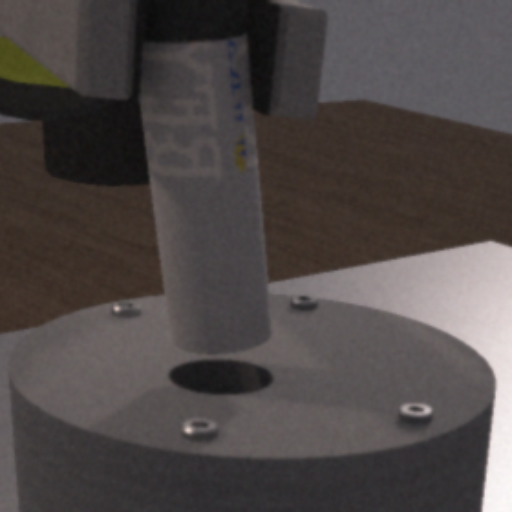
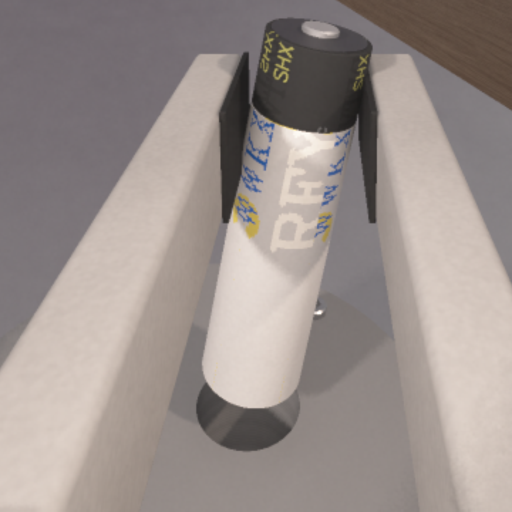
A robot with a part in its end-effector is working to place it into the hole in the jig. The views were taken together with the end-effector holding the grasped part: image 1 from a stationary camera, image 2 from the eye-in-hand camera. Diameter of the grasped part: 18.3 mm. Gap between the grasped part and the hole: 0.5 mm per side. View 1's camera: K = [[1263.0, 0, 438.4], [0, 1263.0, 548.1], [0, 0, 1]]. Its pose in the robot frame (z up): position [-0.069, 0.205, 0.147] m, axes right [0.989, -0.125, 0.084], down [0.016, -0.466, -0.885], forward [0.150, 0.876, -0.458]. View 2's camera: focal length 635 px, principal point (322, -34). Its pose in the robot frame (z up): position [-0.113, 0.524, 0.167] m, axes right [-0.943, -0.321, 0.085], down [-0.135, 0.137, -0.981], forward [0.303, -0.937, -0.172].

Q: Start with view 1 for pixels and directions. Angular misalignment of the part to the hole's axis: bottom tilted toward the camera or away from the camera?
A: Away
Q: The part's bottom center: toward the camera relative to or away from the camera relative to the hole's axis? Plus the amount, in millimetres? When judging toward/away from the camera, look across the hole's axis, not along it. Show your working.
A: View 1: bottom at (222, 337), hole at (221, 376)
View 2: bottom at (251, 366), hole at (248, 403)
Let g be the gap along the axis, d the offset away from view 1's camera, and s the offset to the right in view 1
s ≈ 0.1 mm
In view 1 it looks 7.1 mm out along the axis: 0.94 g + 0.34 d = 7.1
In view 2 it looks 5.6 mm out along the axis: 0.71 g - 0.66 d + 0.24 s = 5.6
Solving: g = 7.6 mm, d = -0.2 mm
Final answer: Toward, 0.2 mm
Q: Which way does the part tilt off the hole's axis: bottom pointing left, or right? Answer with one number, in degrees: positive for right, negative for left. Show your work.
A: Bottom at (222, 337)
50 mm back along its center line: (190, 44)
If it were straight, that would be at (223, 43)
The difference has a component of 33.2 px left
At about 6.26 px/mm, that's 33.2 / 6.26 = 5.3 mm
Its back end leans asin(5.3 / 50) = 6° that way, so its bottom points right
Final answer: 6
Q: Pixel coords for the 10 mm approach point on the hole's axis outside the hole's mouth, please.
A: (221, 324)
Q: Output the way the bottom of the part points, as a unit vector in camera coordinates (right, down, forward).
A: [0.02, 0.87, 0.50]
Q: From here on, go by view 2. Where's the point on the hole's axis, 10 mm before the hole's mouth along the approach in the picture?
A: (252, 356)
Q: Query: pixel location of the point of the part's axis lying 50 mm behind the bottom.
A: (302, 116)
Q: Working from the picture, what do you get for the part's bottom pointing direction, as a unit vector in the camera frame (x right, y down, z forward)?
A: [-0.20, 0.97, 0.17]
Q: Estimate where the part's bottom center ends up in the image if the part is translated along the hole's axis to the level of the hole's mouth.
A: (248, 402)
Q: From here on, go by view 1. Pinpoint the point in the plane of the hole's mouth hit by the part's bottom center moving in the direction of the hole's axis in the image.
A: (221, 376)
